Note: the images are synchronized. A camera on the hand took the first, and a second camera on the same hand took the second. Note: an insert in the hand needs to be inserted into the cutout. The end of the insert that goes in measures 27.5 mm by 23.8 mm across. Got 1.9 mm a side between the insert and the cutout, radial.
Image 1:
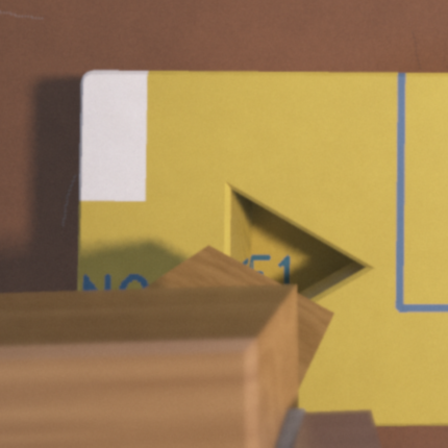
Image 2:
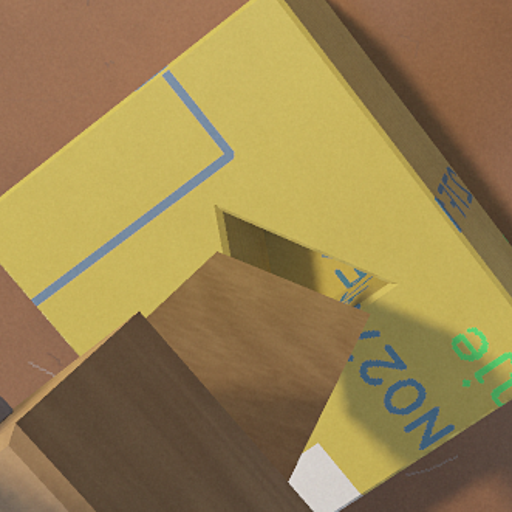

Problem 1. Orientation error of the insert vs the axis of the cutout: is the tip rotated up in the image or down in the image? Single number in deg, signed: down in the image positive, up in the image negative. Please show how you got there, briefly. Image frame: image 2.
Tip at (278, 323)
50 mm back along its center line: (157, 494)
If it were straight, that would be at (159, 497)
The difference has a component of 3.1 px up in the image
At about 7.67 px/mm, that's 3.1 / 7.67 = 0.4 mm
Its back end leans asin(0.4 / 50) = 0° that way
=> 0

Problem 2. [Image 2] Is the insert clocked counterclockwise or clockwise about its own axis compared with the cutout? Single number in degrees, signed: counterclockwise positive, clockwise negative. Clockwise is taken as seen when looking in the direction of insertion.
2

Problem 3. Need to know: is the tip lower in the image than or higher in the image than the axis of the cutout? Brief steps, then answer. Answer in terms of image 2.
Tip at (278, 323), cutout at (286, 293)
Gap along the axis ≈ 19.8 mm
Pushed straight in, it lands at (307, 280)
Its miss has a component of 13.5 px up in the image
Scale that way ≈ 5.01 px/mm
Offset = 13.5 / 5.01 = 2.7 mm
=> higher
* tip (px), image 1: (251, 315)
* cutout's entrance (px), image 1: (274, 268)
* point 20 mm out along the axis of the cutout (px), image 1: (253, 289)
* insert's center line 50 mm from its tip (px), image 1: (168, 415)
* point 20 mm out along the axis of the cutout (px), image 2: (254, 338)
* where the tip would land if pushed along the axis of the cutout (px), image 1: (272, 291)

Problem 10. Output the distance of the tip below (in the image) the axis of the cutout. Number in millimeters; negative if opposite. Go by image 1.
5.0

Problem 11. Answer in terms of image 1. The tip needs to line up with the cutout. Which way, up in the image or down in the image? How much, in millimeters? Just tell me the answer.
up, 5.0 mm

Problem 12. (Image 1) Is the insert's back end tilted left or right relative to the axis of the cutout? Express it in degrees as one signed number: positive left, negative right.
-1
